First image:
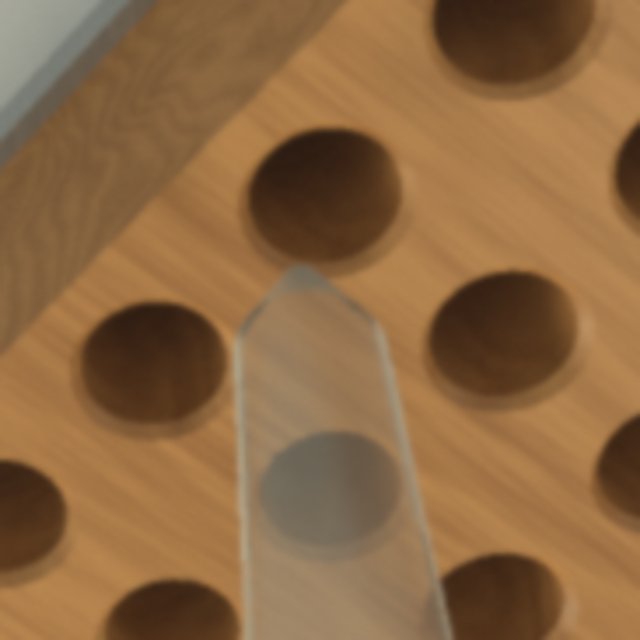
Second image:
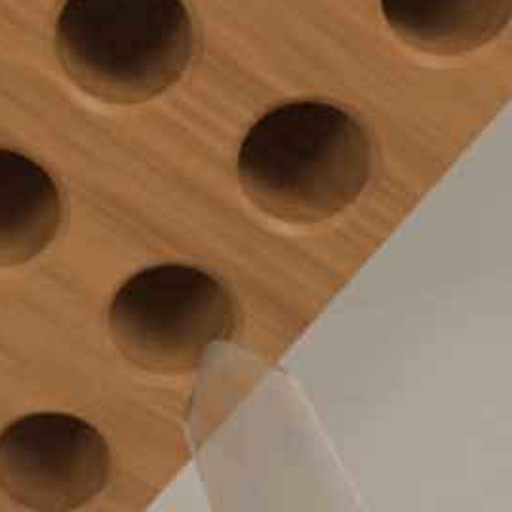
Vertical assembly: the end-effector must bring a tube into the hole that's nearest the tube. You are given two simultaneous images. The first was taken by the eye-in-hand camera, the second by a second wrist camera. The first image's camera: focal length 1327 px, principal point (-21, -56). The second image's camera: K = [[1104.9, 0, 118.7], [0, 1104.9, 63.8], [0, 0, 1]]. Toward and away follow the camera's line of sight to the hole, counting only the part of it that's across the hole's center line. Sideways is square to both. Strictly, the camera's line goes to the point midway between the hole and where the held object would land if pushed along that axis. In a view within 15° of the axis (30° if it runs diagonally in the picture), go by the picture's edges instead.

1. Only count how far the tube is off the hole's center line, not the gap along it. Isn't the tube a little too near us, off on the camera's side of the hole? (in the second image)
Yes
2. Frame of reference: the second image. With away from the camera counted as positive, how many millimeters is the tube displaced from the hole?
-2.7 mm
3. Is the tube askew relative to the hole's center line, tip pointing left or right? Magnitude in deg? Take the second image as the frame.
left, 9 degrees
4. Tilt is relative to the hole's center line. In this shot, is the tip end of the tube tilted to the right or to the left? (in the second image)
It's tilted to the left.
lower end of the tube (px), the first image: (300, 280)
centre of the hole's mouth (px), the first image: (328, 202)
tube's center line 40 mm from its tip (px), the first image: (334, 541)
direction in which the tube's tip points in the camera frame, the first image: [0.16, -0.32, 0.94]
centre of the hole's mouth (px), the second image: (171, 326)
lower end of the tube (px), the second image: (217, 352)
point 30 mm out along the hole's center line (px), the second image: (182, 460)
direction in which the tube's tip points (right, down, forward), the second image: [-0.16, -0.30, 0.94]
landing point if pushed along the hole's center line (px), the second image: (210, 305)
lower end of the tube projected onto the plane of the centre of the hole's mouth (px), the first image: (278, 224)
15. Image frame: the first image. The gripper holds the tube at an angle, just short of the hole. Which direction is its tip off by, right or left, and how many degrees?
Right, 8 degrees
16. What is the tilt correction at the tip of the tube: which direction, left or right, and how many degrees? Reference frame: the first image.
Left, 8°
